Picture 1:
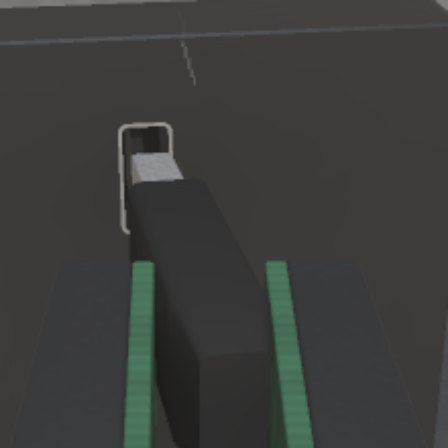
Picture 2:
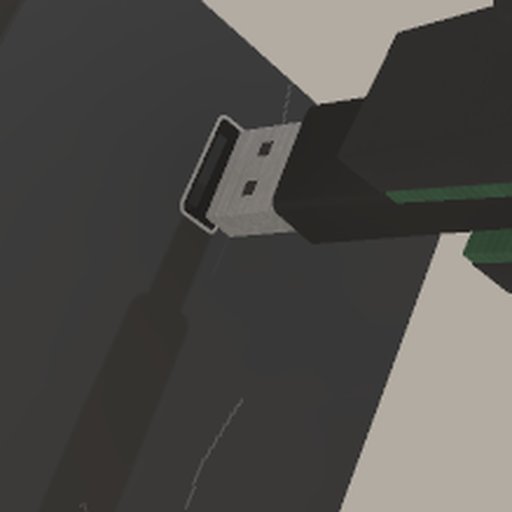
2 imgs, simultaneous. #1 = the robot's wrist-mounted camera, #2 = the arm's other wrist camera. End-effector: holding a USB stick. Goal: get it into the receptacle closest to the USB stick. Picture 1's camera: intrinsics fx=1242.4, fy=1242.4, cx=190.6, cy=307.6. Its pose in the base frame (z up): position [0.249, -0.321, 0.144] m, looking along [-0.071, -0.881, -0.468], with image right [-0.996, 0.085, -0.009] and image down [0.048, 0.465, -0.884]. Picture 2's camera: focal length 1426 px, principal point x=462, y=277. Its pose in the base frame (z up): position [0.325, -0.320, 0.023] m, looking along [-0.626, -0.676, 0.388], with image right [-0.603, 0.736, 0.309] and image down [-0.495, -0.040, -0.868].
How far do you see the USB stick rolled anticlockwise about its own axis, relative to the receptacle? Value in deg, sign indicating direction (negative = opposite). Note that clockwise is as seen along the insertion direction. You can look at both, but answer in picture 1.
-1
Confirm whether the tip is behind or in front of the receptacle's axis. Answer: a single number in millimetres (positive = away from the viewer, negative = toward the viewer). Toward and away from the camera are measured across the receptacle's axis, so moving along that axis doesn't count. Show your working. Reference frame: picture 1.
Picture 1: tip at x=152, y=203, receptacle at x=146, y=179
Picture 2: tip at x=234, y=183, receptacle at x=217, y=173
Let g be the gap along the axis, d the offset away from picture 1's camera, and s the offset to the right in picture 1
s ≈ 0.0 mm
In picture 1 it looks 2.8 mm out along the axis: 0.38 g + 0.92 d = 2.8
In picture 2 it looks 1.8 mm out along the axis: 0.64 g - 0.35 d + 0.69 s = 1.8
Solving: g = 3.7 mm, d = 1.5 mm
Final answer: 1.5
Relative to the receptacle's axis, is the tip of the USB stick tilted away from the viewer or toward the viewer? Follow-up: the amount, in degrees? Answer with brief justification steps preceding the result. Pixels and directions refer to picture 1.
If it were straight, the USB stick would be seen about 23° from end-on
It's seen about 21° from end-on
Its rear end leans 23 - 21 = 2° toward the viewer, so its tip points away from the viewer
Final answer: Away, 2°
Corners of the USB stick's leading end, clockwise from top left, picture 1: x=130, y=153, x=171, y=151, x=172, y=251, x=133, y=253
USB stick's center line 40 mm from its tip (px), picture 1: x=217, y=364
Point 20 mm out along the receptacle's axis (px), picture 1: x=163, y=253
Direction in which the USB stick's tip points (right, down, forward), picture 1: [-0.17, -0.42, 0.89]
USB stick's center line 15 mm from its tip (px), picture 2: x=330, y=172
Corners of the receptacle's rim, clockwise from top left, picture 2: x=222, y=116, x=252, y=141, x=212, y=232, x=180, y=208
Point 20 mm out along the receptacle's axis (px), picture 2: x=335, y=160
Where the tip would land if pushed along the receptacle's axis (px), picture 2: x=214, y=185
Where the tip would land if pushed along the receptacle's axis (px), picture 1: x=149, y=191
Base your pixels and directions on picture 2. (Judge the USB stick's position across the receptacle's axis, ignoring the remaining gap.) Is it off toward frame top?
No
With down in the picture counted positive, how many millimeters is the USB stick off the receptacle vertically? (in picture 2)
1.3 mm
